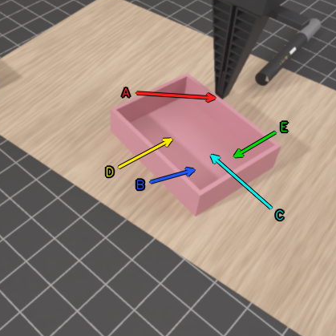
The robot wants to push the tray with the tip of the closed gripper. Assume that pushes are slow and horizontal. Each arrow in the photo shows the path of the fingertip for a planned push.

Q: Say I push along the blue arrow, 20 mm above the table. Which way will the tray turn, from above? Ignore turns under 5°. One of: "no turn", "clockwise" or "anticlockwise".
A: anticlockwise

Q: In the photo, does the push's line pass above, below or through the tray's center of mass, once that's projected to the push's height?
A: Below it

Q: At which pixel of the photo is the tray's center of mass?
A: (190, 141)

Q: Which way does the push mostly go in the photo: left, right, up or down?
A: right

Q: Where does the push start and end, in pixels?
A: From (151, 182) to (193, 170)
